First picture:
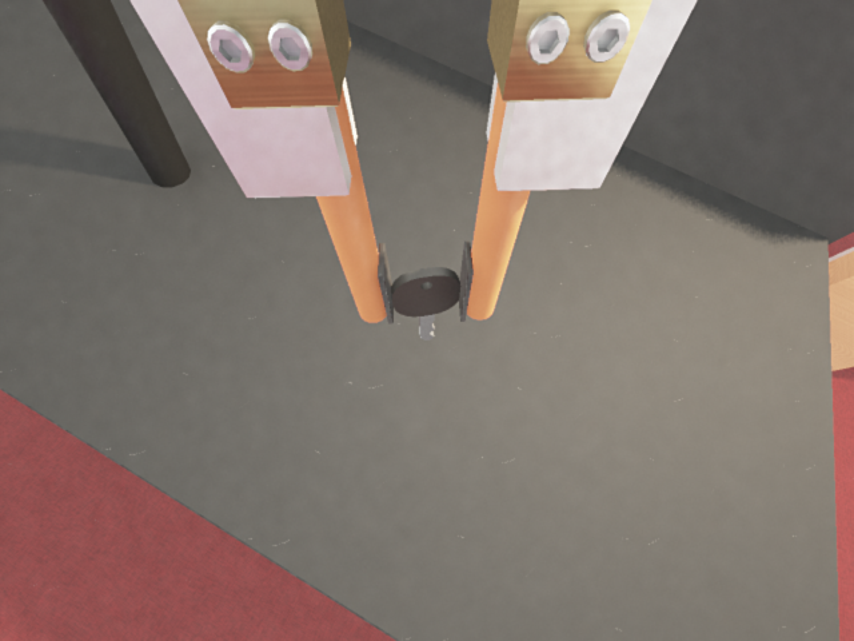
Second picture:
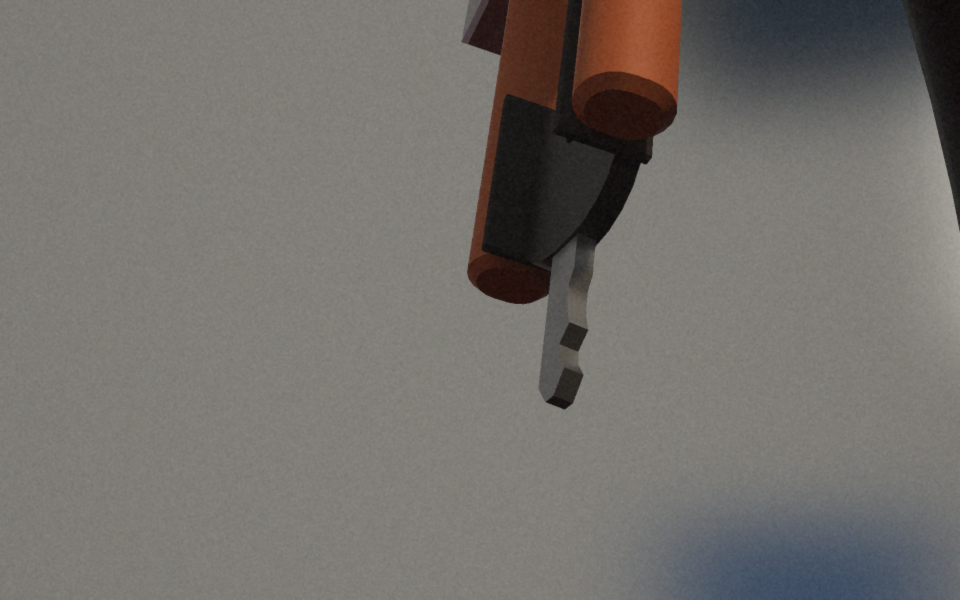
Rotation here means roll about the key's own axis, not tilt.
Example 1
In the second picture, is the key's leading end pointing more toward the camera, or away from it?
toward
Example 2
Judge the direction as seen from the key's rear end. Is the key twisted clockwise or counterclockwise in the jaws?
counterclockwise
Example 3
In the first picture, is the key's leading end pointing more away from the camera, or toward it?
away
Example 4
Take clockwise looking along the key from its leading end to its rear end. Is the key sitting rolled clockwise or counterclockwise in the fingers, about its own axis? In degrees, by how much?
clockwise, 9°
